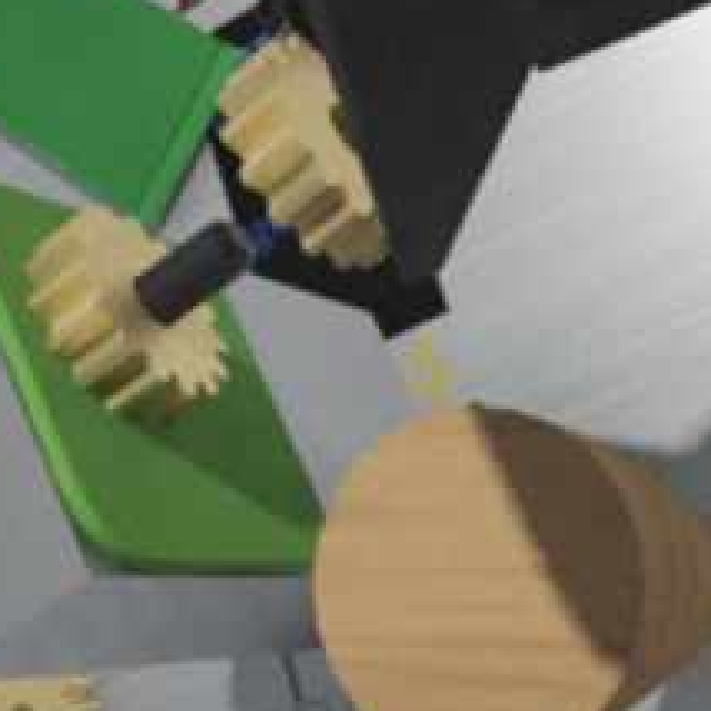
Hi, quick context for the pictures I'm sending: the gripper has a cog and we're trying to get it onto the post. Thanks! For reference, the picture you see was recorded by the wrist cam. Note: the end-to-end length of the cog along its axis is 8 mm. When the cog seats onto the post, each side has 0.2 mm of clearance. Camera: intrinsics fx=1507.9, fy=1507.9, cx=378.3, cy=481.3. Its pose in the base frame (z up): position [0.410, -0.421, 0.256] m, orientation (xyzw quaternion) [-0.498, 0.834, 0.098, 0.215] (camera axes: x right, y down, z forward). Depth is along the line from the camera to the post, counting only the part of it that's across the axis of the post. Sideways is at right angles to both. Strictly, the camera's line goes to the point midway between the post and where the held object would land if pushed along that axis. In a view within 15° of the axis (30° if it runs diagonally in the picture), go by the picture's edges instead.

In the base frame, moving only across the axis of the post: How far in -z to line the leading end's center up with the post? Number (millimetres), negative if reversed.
-2
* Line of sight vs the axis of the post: 69°

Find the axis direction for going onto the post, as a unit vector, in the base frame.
[0.00, 1.00, 0.00]
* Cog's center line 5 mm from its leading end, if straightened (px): (334, 148)

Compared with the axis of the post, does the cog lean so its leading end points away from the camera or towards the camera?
Away

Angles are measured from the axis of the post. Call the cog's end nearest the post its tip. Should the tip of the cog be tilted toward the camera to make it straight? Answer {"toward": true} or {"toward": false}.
{"toward": true}
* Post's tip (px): (241, 238)
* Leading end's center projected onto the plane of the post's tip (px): (238, 218)
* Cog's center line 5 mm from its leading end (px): (331, 148)

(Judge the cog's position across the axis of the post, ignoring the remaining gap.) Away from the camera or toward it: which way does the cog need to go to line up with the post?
toward

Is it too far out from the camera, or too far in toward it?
Too far out from the camera, 3 mm.

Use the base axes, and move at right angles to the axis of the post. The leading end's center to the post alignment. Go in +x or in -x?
-x
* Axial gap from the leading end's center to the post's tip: 11 mm

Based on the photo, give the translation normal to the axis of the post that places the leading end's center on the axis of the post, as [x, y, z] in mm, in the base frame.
[-3.3, 0.0, 1.5]
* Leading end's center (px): (302, 171)
